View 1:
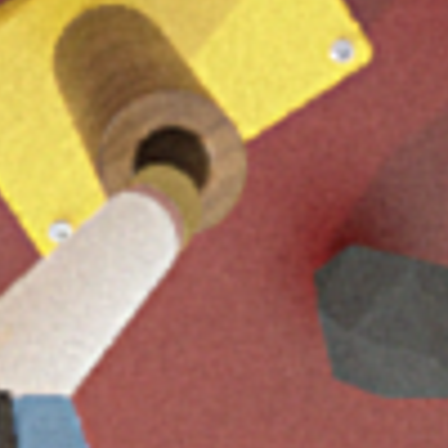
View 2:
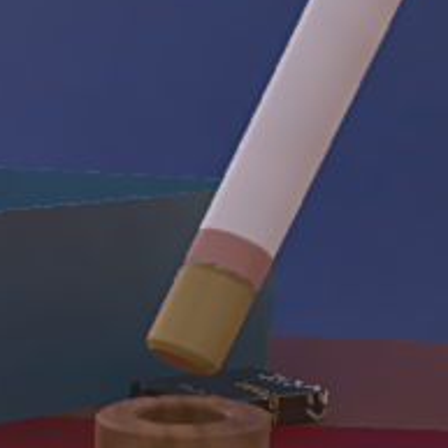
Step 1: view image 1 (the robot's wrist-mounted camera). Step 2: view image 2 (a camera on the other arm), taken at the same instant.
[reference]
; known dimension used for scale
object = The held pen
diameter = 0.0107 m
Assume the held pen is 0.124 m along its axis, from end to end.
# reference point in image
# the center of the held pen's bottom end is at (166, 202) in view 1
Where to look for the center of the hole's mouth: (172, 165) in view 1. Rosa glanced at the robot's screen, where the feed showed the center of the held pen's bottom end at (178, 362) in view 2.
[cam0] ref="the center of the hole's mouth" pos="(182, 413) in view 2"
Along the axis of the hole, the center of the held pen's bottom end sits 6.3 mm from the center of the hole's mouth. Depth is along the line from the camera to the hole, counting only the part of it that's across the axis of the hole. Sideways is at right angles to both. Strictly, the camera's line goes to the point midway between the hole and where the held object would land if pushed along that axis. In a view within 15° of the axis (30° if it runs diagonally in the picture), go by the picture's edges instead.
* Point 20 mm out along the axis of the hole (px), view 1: (213, 234)
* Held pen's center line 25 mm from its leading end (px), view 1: (119, 253)
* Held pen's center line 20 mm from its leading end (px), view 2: (246, 223)
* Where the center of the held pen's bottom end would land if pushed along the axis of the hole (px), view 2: (175, 407)
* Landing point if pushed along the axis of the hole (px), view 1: (155, 181)

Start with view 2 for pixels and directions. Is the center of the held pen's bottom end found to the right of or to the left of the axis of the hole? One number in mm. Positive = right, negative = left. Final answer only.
-1.0

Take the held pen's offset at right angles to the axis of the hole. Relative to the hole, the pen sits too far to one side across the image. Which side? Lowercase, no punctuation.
left

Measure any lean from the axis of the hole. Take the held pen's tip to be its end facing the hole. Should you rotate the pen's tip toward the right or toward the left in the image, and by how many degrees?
Toward the right, 22°

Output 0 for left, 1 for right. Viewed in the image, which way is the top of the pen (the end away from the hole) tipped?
1

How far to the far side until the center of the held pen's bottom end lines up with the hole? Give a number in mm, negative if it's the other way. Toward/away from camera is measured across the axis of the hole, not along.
-3.6

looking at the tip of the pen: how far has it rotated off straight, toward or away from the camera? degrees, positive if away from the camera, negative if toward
-22°

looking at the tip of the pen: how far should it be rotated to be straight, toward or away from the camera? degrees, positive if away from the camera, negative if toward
+22°
